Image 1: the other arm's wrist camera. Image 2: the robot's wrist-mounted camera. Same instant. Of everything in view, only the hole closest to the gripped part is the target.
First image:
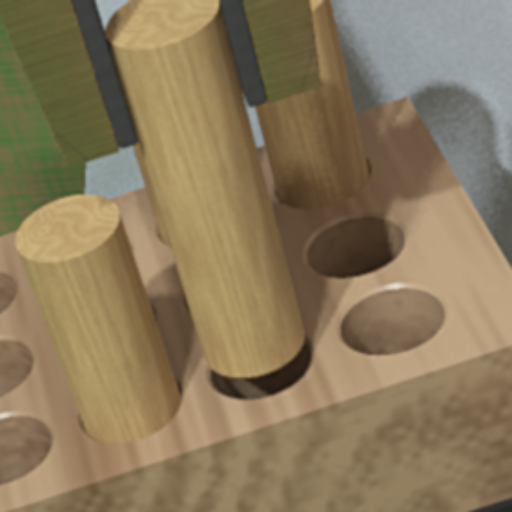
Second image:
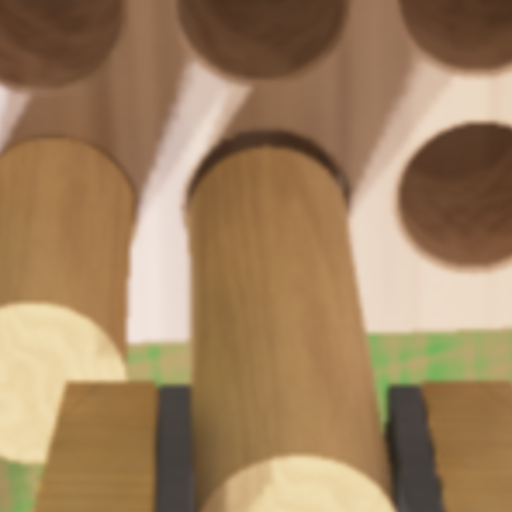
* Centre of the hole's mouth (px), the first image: (259, 362)
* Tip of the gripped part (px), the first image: (253, 343)
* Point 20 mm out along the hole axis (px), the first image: (227, 249)
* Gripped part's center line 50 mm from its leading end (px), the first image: (165, 30)
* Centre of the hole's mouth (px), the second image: (266, 205)
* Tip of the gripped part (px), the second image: (267, 221)
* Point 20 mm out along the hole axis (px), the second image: (274, 308)
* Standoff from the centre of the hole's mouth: 3.5 mm
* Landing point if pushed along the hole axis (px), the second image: (265, 204)
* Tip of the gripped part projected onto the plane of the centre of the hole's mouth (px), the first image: (259, 362)
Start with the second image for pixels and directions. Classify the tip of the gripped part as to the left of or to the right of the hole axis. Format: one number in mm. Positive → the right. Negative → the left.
0.0
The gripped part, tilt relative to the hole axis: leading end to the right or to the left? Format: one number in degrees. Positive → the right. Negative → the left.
0
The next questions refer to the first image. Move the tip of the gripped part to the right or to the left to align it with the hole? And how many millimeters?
0.0 mm
